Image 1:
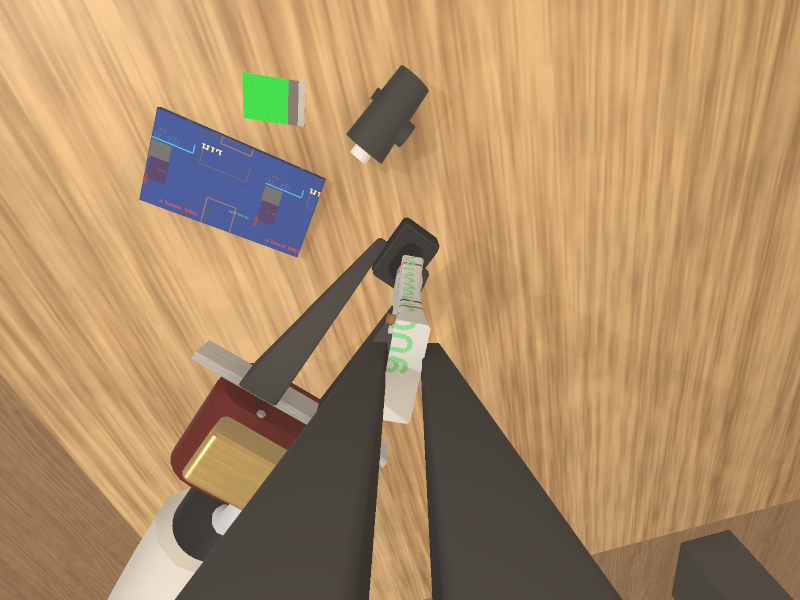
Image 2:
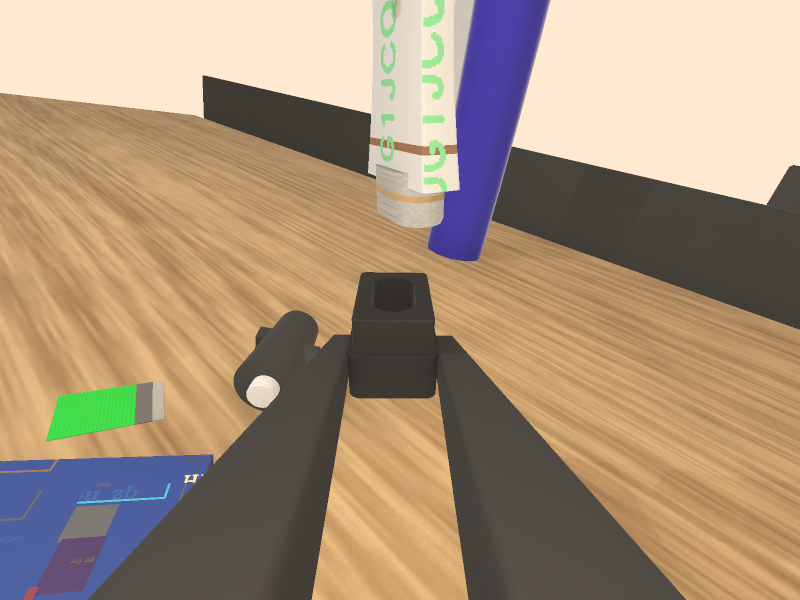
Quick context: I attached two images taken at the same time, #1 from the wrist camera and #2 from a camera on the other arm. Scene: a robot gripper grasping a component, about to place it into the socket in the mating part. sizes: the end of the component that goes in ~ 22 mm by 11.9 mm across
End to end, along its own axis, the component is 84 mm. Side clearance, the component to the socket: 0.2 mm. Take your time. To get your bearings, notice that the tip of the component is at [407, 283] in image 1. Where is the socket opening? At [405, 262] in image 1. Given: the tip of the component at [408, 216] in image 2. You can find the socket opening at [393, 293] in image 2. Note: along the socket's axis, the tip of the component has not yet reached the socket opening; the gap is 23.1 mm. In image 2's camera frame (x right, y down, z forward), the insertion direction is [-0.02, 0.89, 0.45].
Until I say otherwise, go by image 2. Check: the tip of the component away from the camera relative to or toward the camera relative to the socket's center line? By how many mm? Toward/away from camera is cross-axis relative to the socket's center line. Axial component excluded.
Toward, 2.9 mm
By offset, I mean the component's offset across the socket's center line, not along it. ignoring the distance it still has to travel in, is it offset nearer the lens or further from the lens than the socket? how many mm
nearer the lens, 2.9 mm
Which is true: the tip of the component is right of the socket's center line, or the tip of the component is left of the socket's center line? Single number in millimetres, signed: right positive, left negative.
+3.6
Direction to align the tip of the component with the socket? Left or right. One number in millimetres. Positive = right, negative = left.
-3.6
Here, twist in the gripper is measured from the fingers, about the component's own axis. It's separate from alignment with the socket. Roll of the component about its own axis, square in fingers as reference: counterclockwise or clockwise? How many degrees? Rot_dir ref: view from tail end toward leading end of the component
Clockwise, 9°
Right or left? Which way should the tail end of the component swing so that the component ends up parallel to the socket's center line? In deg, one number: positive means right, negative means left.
+1
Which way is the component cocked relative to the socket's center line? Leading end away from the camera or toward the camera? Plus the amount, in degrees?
0°
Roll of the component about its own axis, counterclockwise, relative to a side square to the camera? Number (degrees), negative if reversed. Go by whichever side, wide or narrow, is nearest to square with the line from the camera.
+27
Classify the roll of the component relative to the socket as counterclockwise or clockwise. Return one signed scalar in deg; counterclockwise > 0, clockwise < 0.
+26
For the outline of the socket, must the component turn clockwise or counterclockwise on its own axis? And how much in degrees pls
Clockwise, 26°
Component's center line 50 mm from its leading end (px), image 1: [405, 325]
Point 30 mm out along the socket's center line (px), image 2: [394, 186]
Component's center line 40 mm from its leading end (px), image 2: [409, 25]
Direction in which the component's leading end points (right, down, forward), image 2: [0.01, 0.89, 0.45]
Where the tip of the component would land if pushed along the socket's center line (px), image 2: [406, 298]
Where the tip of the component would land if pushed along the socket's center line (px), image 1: [407, 270]
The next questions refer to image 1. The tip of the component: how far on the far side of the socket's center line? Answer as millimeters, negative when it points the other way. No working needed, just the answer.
+4.5
